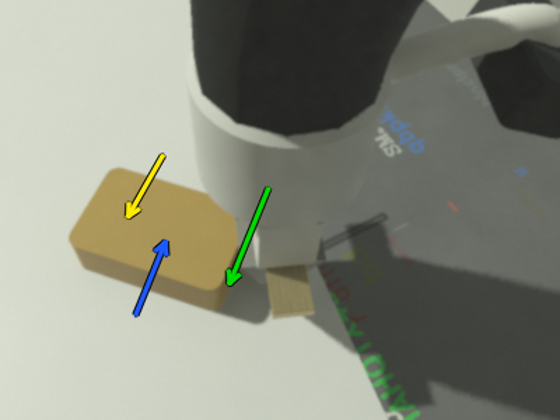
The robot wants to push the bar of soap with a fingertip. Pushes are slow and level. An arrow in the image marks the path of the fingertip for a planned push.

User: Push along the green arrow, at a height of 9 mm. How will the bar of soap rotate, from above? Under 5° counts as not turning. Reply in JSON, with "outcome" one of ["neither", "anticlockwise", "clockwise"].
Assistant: {"outcome": "clockwise"}
